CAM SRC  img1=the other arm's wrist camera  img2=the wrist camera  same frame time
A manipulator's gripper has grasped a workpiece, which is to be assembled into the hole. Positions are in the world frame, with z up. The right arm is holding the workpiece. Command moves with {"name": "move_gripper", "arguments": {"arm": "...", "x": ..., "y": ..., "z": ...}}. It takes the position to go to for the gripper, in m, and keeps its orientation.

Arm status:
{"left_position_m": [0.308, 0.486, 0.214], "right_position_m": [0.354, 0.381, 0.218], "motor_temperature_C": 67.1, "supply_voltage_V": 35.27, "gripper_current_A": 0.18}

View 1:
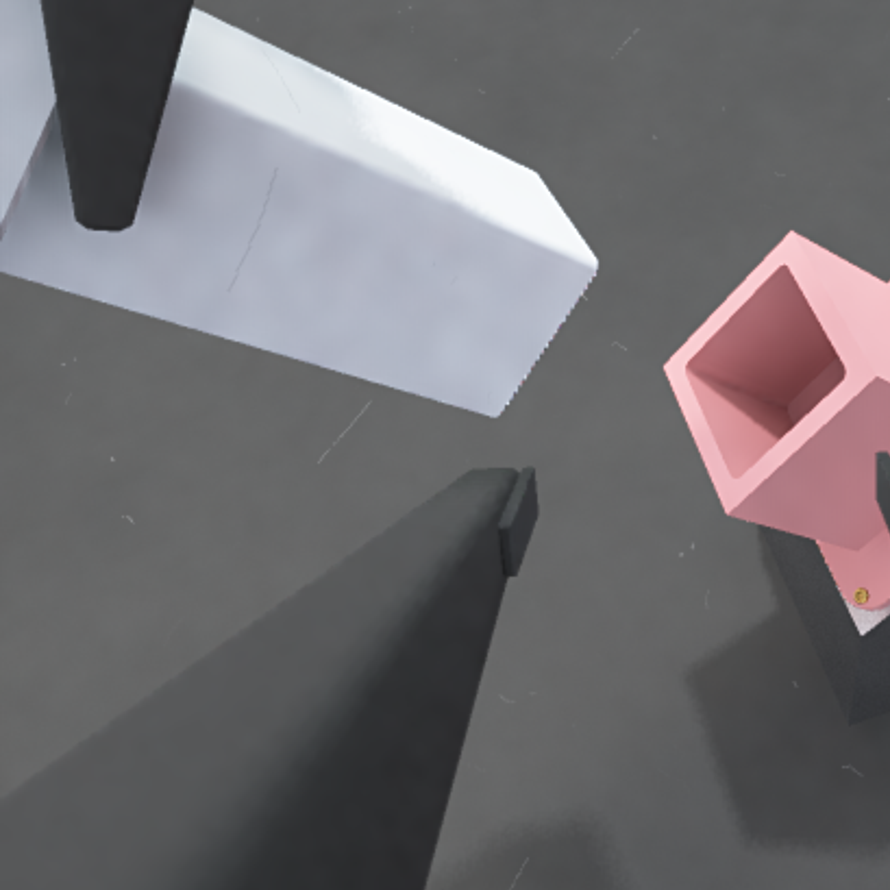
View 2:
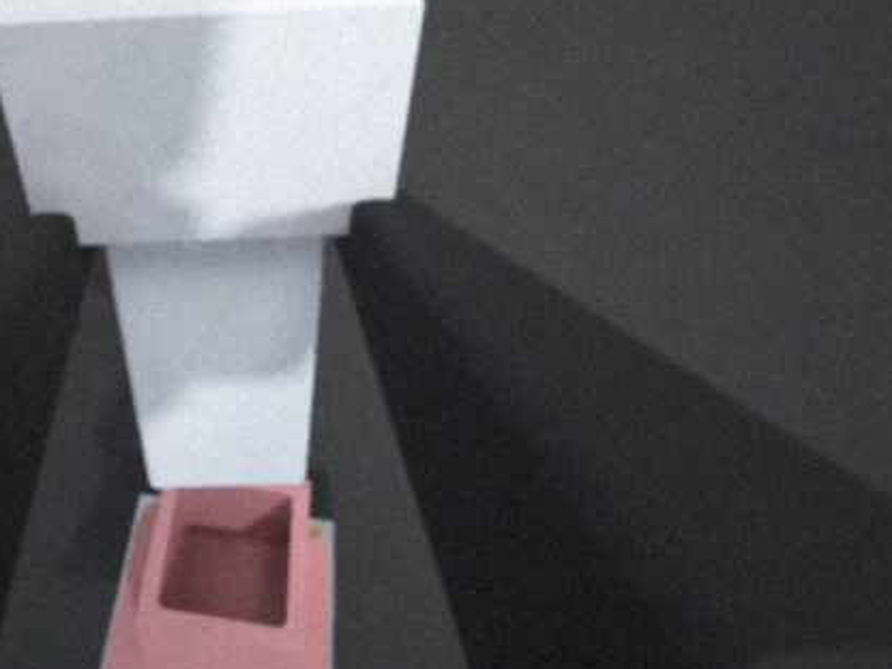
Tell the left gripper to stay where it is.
{"name": "move_gripper", "arguments": {"arm": "left", "x": 0.308, "y": 0.486, "z": 0.214}}
